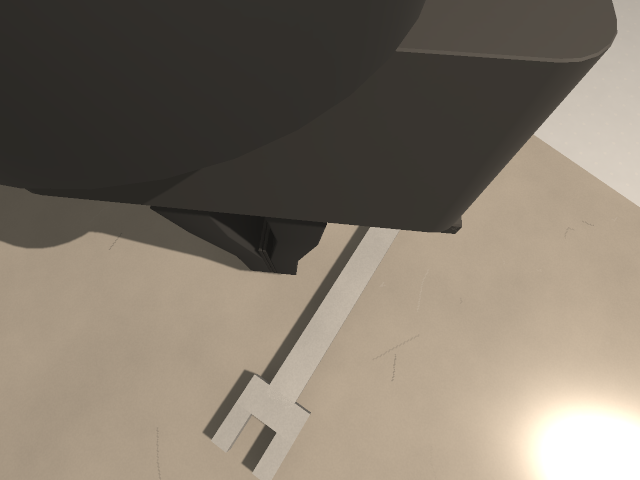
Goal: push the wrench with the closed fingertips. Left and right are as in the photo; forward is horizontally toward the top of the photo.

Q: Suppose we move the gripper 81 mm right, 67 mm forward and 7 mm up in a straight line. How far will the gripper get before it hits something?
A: All the way
